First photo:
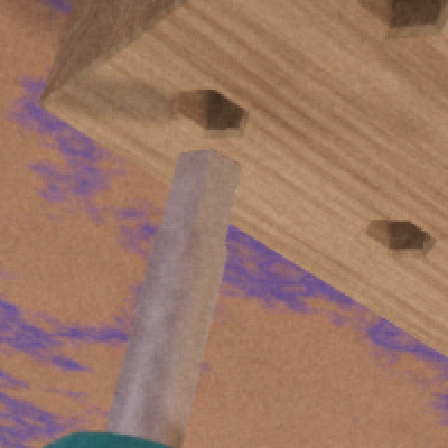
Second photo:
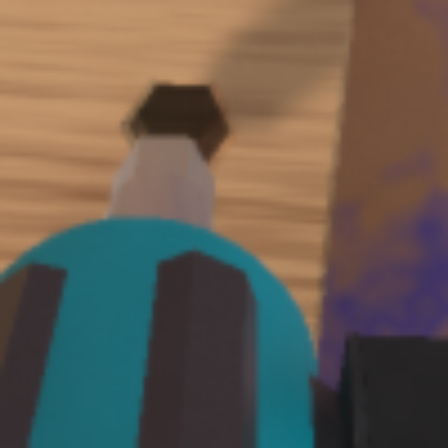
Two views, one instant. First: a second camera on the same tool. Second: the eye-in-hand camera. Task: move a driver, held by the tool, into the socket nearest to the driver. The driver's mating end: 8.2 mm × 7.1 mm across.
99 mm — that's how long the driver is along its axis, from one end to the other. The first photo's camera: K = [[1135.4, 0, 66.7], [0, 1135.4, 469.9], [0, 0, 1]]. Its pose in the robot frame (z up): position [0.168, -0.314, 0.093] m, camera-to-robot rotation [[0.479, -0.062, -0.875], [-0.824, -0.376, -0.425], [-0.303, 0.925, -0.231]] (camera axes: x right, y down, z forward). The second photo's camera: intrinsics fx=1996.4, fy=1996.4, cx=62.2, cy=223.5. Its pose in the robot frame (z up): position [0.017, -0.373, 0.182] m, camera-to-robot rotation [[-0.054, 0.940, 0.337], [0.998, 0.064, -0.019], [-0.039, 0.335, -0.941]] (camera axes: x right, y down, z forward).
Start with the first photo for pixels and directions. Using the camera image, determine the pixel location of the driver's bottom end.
(210, 166)
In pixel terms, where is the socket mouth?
(208, 114)
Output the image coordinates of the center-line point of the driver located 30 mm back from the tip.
(148, 415)
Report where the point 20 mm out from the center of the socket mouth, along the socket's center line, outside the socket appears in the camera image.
(158, 270)
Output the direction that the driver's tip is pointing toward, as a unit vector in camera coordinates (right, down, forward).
[0.24, -0.94, 0.24]
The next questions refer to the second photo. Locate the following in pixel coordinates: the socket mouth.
(179, 130)
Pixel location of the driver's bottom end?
(164, 176)
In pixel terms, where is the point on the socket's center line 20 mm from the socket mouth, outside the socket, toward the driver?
(184, 208)
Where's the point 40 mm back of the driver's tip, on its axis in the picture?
(137, 395)
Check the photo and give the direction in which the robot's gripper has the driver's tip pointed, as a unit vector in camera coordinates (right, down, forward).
[0.09, -0.37, 0.93]
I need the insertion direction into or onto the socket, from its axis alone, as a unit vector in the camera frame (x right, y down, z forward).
[0.04, -0.34, 0.94]
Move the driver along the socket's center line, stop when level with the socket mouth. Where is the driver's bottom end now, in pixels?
(164, 151)
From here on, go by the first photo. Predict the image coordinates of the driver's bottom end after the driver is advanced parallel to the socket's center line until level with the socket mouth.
(226, 114)
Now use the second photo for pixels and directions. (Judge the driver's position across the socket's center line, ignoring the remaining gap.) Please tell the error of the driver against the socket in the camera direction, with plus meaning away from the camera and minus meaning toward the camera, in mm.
+1.8 mm
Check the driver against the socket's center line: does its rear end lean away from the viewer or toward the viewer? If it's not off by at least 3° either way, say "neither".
neither
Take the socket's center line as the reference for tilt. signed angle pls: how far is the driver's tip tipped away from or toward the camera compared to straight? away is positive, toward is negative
-2°
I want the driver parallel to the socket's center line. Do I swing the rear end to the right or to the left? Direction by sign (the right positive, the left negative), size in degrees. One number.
3
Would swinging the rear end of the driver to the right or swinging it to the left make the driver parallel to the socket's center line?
Right
